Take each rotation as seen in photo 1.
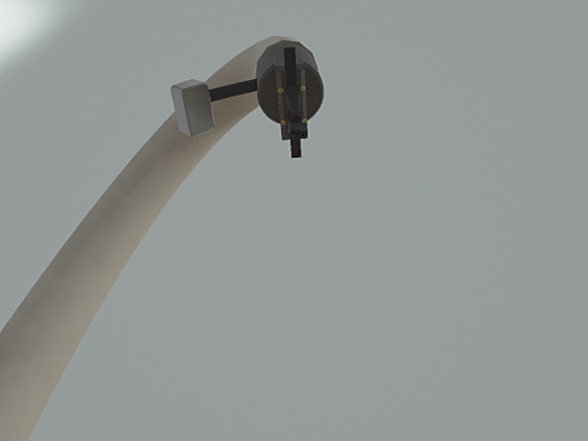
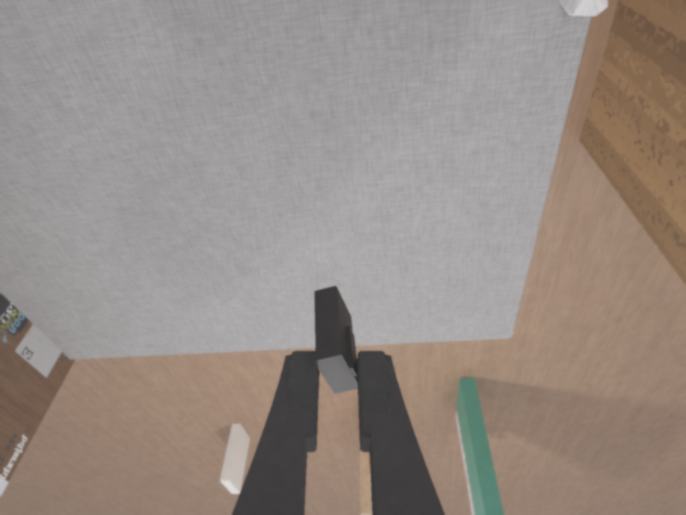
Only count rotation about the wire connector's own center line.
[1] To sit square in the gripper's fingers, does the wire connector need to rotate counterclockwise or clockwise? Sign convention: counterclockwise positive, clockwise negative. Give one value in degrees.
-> 17
